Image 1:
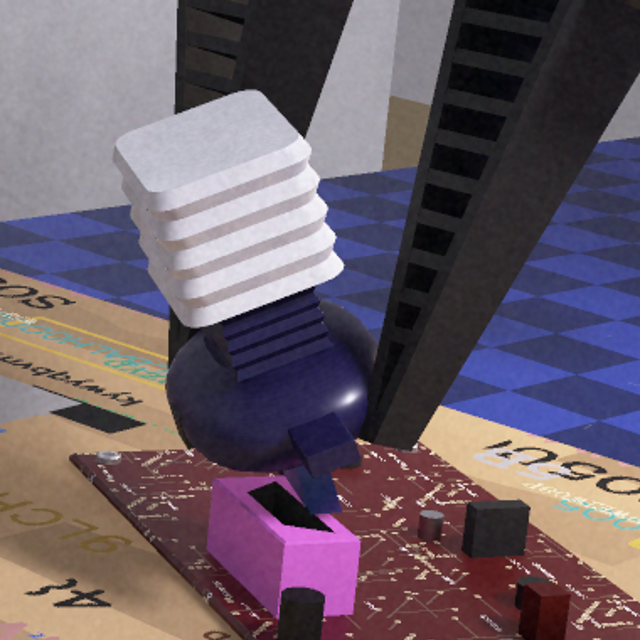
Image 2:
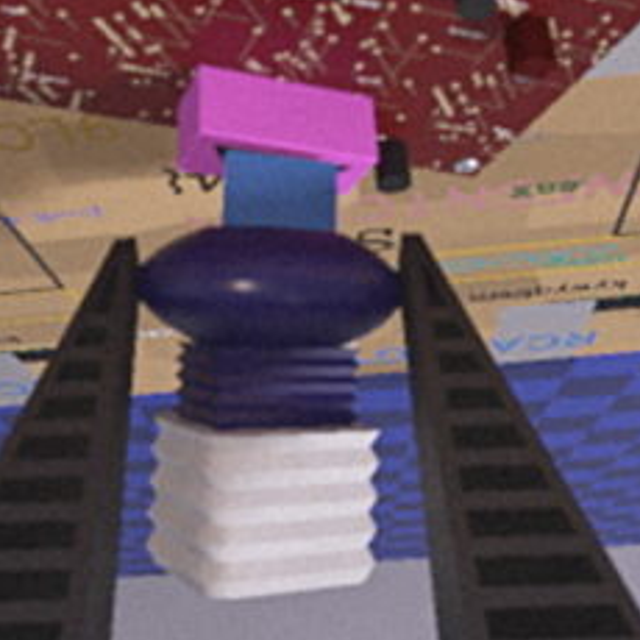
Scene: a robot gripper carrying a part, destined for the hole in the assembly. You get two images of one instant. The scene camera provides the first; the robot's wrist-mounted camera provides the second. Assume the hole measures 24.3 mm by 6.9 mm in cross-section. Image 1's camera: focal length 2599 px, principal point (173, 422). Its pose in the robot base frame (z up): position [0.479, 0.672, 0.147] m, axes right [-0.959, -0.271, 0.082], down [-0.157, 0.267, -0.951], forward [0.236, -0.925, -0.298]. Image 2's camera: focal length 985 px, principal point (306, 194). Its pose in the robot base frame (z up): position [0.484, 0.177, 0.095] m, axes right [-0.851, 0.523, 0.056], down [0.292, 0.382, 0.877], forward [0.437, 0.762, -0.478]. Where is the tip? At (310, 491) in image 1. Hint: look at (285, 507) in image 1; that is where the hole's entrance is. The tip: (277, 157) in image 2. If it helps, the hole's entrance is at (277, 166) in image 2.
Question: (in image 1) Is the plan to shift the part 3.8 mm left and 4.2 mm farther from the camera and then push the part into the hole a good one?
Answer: Not yet. That move goes the wrong way. Swing the part's back end 19 degrees right and 14 degrees farther from the camera, pivoting on its tip. Turn it 7 degrees counterclockwise, as seen from its back end. Move the part 3.8 mm left and 4.2 mm closer to the camera. Then guide it straight in.
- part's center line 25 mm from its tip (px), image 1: (270, 356)
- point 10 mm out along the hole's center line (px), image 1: (291, 446)
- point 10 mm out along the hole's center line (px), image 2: (280, 221)
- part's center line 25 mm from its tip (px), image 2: (269, 318)
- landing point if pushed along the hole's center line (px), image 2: (276, 148)
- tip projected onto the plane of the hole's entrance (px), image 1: (309, 501)
